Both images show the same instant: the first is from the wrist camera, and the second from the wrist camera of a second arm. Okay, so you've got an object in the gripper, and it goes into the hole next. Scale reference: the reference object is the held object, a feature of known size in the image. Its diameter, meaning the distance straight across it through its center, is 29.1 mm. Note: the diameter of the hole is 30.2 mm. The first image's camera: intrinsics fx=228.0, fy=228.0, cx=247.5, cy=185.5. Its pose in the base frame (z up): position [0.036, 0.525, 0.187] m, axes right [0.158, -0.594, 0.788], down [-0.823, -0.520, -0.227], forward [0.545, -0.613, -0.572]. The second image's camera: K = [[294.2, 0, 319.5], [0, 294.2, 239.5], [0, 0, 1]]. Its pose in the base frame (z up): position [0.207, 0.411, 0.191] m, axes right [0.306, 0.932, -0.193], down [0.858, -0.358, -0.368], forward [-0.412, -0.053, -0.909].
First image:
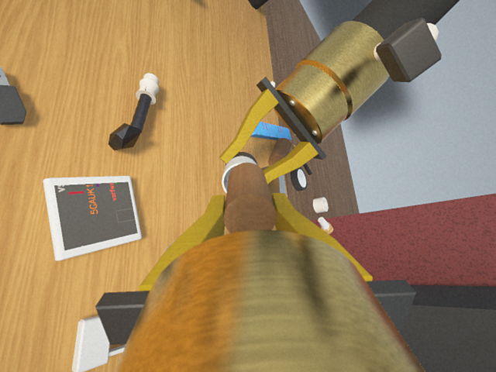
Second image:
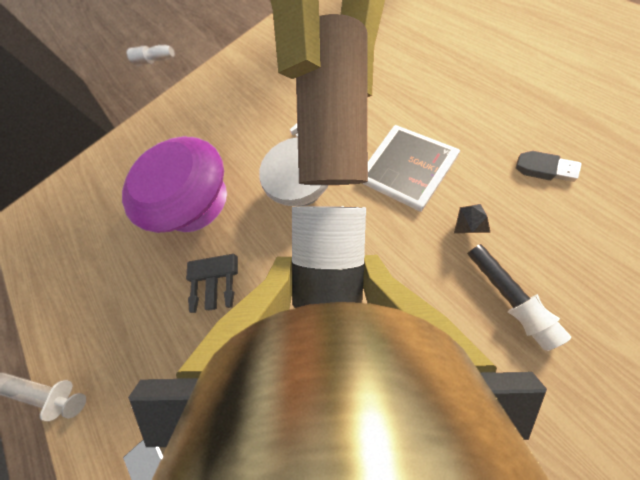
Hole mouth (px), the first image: (241, 182)
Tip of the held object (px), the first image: (246, 180)
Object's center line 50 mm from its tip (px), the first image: (249, 211)
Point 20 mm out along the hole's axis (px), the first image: (242, 191)
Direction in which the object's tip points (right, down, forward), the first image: [-0.04, -0.39, 0.92]
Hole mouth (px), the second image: (328, 207)
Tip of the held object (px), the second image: (333, 182)
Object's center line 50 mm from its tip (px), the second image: (331, 57)
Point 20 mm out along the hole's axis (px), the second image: (329, 161)
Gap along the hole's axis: 10 mm
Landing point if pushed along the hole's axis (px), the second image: (332, 207)
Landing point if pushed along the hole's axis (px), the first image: (246, 176)
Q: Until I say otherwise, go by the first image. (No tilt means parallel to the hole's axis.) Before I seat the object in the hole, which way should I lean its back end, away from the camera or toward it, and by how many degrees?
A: Toward the camera, by 3 degrees.
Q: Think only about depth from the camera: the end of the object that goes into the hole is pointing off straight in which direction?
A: Toward the camera
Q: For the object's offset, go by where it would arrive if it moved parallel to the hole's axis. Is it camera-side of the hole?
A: Yes.
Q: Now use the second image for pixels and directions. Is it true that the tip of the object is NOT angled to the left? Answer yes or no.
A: yes
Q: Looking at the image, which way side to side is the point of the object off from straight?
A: Right
